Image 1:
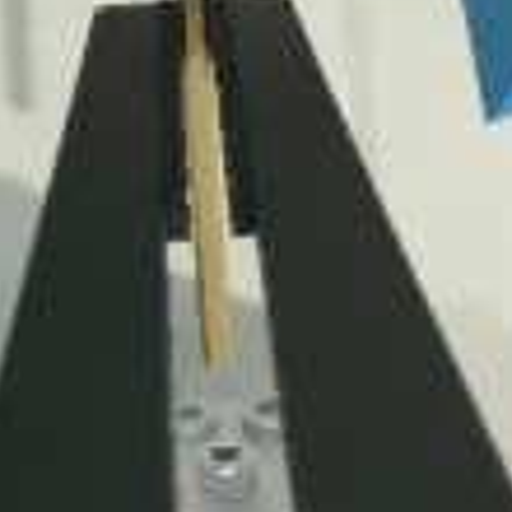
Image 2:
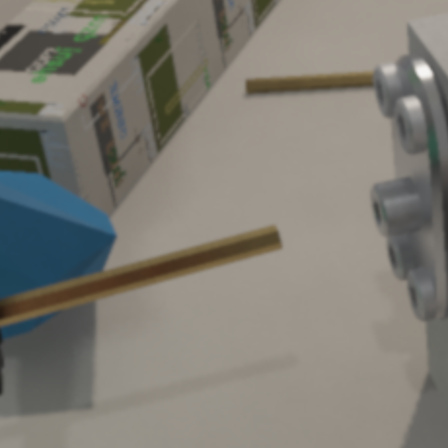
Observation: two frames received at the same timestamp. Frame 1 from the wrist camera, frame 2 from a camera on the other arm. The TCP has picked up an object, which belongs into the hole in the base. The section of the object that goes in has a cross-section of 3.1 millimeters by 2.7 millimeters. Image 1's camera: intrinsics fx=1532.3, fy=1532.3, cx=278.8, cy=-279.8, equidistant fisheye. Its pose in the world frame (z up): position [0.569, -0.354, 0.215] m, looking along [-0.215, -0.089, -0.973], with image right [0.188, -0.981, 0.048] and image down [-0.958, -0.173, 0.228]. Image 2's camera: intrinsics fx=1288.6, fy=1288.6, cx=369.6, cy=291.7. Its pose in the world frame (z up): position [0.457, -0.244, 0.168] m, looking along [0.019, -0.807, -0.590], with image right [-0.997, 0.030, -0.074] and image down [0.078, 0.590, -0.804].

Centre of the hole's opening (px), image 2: (376, 211)
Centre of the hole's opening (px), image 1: (225, 452)
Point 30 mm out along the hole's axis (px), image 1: (205, 227)
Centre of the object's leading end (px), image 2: (279, 236)
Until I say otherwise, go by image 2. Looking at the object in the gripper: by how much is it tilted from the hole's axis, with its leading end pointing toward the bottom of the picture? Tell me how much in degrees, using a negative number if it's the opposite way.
-3
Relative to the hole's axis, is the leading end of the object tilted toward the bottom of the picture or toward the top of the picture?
Up
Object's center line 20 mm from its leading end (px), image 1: (205, 198)
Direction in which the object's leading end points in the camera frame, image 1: [0.04, 0.99, 0.16]
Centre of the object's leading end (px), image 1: (217, 363)
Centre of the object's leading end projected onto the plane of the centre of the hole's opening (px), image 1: (225, 449)
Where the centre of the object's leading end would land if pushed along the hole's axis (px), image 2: (377, 215)
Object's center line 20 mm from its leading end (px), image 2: (116, 281)
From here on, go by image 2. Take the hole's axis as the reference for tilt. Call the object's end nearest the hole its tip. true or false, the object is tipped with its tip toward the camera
true
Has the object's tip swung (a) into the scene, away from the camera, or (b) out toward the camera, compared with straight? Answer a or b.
b
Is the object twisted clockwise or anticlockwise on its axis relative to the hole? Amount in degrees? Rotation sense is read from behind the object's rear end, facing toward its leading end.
Unclear from this view: somewhere between 25 degrees clockwise and 11 degrees anticlockwise. A closer look or another angle would help.
